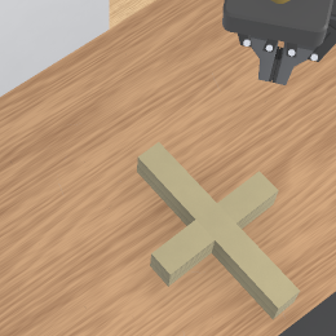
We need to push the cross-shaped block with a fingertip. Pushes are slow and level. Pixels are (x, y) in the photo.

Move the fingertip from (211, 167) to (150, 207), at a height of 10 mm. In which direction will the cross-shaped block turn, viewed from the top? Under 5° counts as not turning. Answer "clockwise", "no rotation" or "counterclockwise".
counterclockwise
